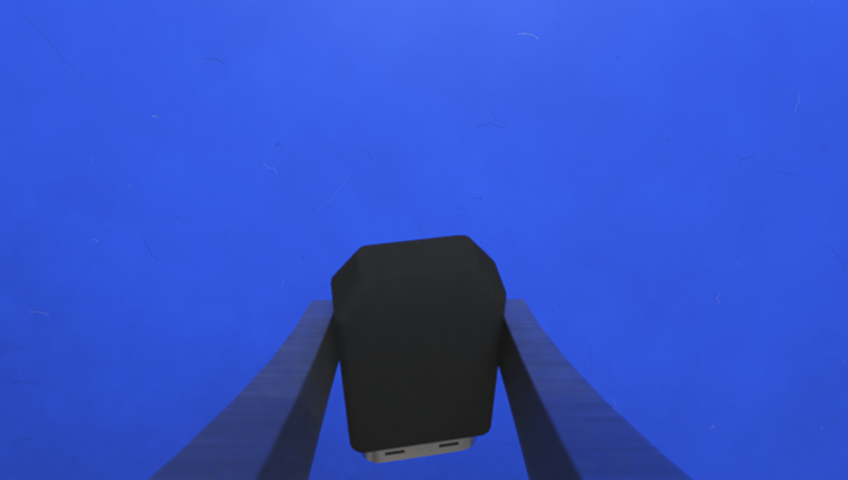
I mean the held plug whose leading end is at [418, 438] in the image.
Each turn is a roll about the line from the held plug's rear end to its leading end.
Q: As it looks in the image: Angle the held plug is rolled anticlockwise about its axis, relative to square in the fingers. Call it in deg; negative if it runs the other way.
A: 9.2
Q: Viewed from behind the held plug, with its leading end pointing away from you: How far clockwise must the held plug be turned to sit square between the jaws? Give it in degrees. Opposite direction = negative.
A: 9.2
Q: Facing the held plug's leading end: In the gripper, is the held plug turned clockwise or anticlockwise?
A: Clockwise
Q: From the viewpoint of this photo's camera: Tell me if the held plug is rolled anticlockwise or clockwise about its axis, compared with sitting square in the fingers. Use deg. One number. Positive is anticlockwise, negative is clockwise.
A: 9.2
